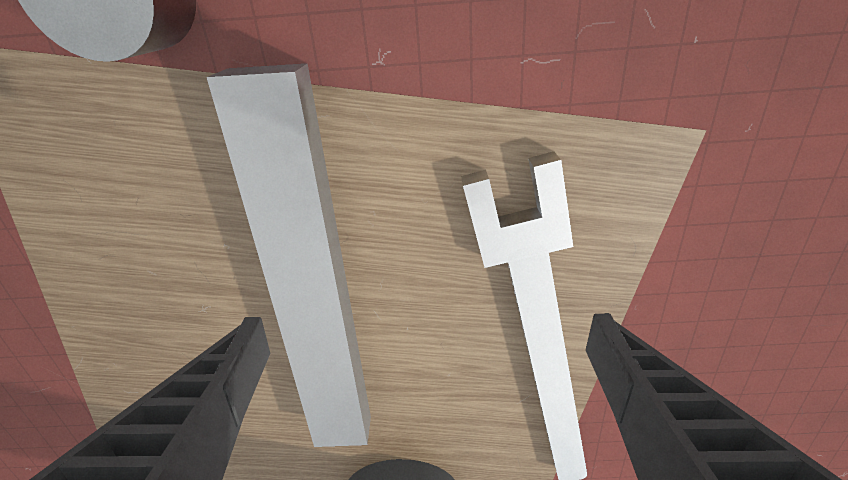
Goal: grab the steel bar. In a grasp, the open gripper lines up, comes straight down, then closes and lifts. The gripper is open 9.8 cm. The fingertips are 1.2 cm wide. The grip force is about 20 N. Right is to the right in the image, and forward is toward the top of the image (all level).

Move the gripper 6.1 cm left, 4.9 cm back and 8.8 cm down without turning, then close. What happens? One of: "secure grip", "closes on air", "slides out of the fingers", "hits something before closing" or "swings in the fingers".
secure grip

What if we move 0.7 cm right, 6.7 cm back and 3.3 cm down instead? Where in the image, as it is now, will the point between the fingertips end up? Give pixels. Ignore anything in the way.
(442, 397)

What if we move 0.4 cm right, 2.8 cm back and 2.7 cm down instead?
(436, 340)

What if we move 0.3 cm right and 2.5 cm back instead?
(436, 390)

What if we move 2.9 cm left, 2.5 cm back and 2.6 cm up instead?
(325, 463)
